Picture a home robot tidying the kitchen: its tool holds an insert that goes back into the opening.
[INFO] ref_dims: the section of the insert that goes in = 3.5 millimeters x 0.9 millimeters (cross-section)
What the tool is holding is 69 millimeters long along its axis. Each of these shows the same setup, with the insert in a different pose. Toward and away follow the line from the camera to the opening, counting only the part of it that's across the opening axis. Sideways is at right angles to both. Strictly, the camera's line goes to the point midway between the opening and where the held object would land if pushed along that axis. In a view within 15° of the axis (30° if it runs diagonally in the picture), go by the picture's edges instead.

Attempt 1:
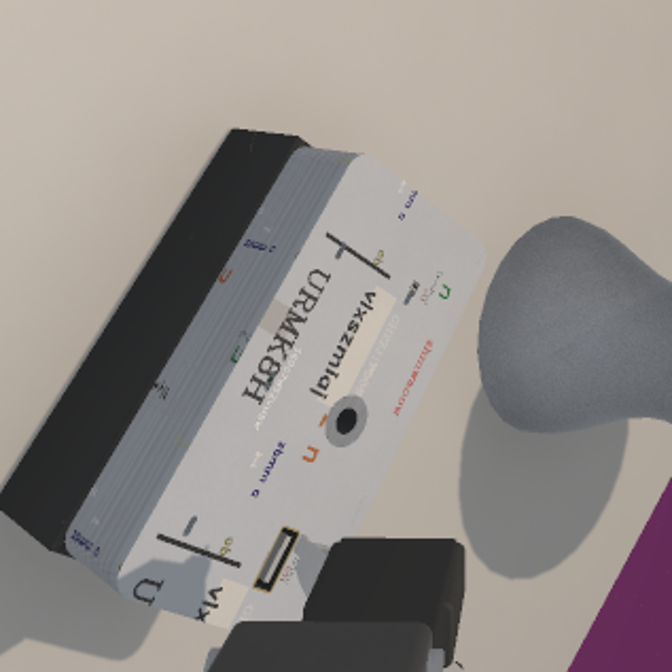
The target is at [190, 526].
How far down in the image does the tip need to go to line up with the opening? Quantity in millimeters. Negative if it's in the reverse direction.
7.3
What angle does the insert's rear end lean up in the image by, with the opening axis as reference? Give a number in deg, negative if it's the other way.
-11

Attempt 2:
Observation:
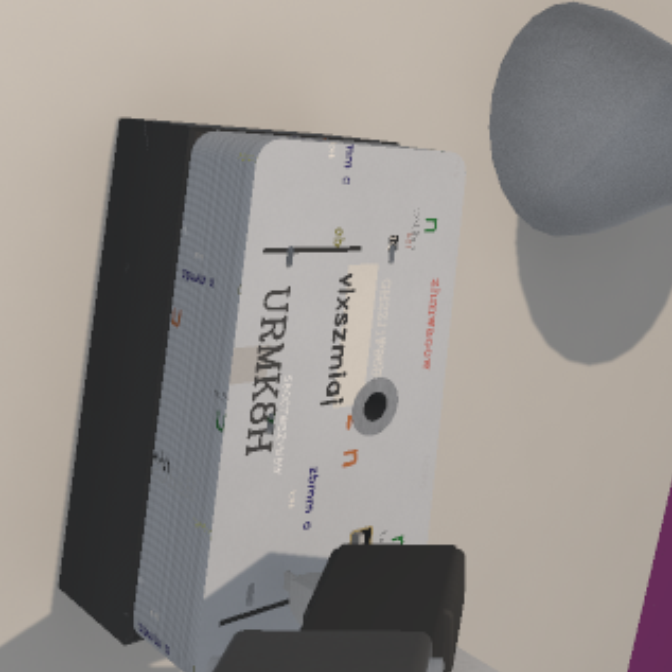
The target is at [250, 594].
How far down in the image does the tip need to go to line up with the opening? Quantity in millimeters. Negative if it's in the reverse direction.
5.1
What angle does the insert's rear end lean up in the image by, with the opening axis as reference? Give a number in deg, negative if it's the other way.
0

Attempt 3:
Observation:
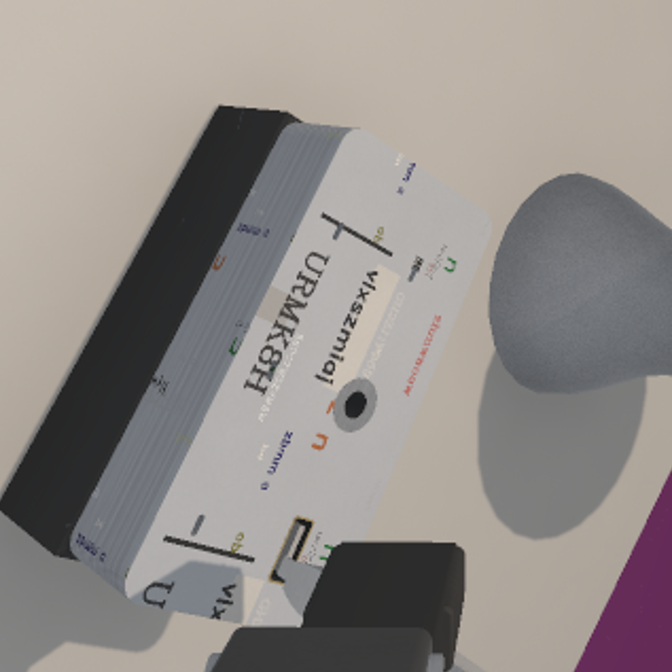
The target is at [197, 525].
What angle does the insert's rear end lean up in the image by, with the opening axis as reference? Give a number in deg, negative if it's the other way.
-3

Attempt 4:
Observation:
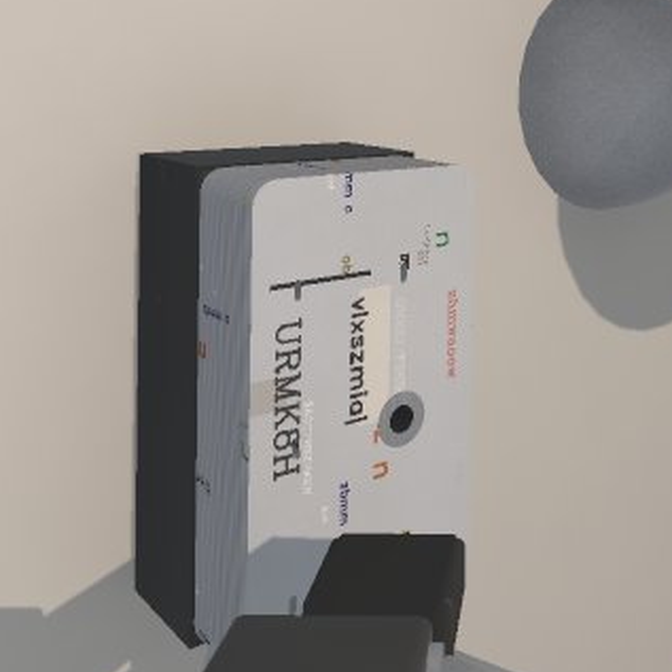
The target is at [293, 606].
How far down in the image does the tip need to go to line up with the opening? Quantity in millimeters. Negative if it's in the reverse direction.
-0.7

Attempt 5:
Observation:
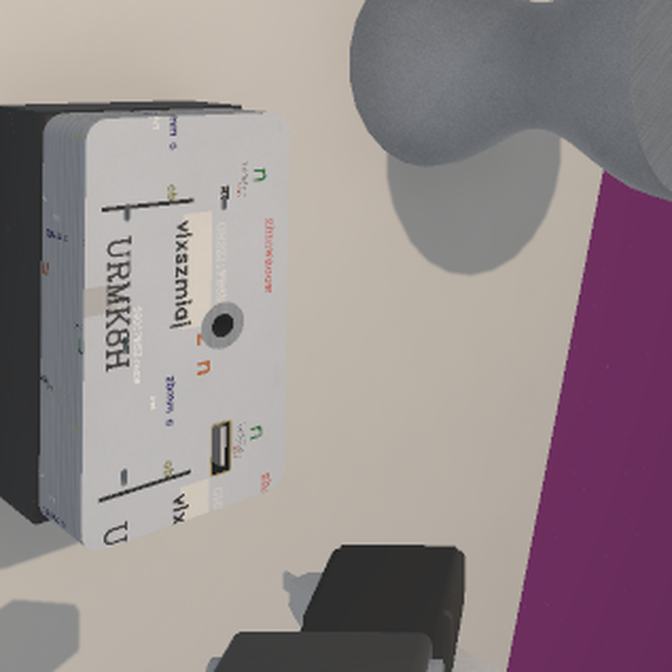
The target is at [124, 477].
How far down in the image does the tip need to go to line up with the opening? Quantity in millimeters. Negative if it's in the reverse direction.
0.0
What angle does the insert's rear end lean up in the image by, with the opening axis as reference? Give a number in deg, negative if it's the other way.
0

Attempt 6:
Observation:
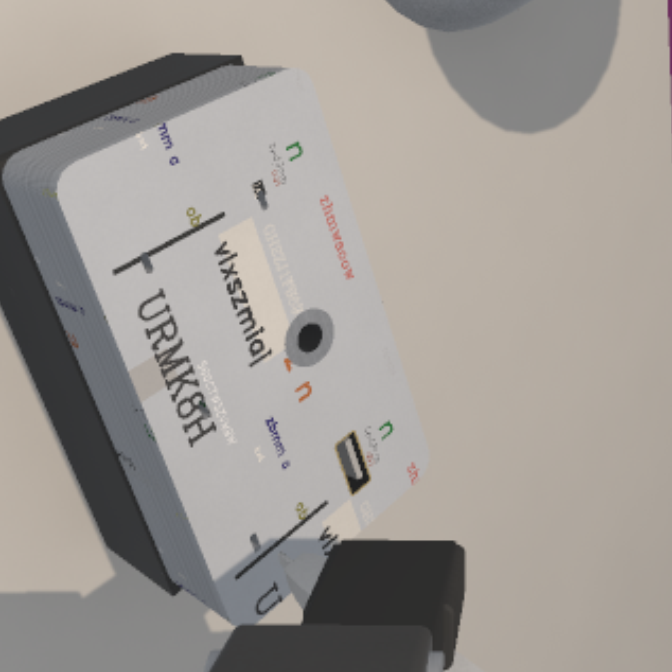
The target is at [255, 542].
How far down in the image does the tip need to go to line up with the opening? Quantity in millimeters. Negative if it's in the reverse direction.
0.0
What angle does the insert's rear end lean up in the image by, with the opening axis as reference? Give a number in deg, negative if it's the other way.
-4

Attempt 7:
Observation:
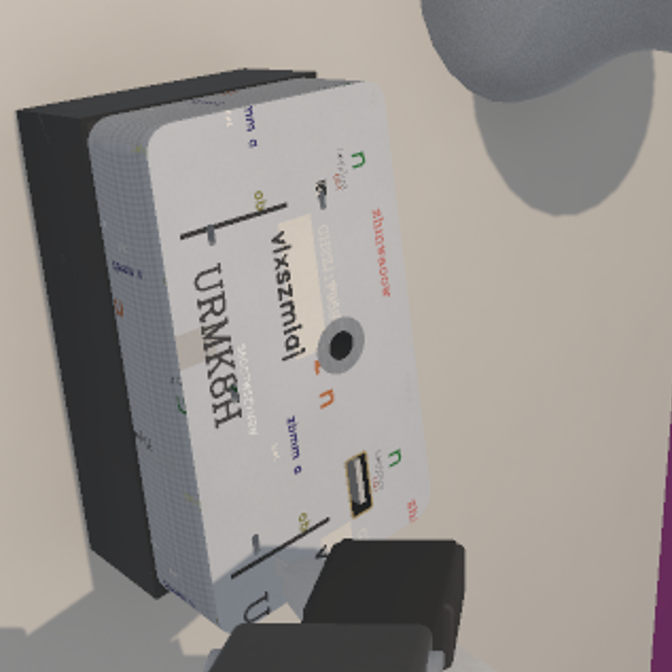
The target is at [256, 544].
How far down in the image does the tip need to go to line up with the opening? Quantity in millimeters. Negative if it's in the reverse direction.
-1.0
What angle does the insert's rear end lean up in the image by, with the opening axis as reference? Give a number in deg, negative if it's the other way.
-2

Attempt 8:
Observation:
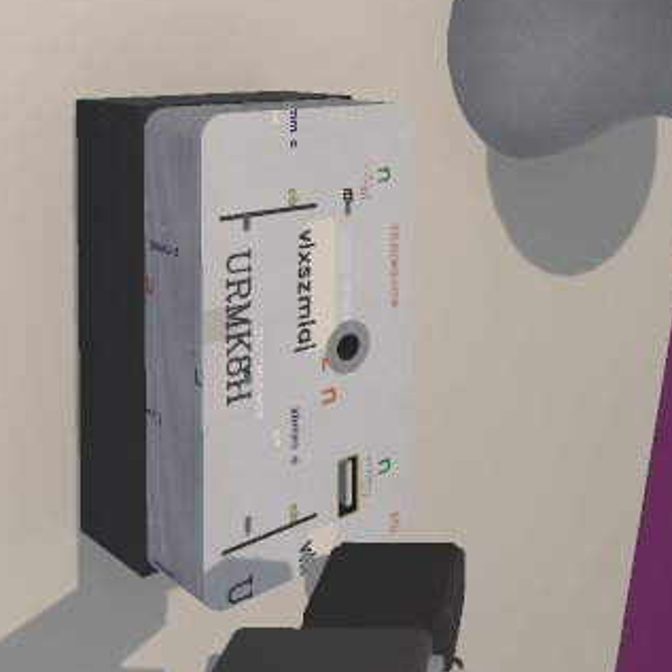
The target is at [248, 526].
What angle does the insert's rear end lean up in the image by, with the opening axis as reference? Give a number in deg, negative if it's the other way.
-8
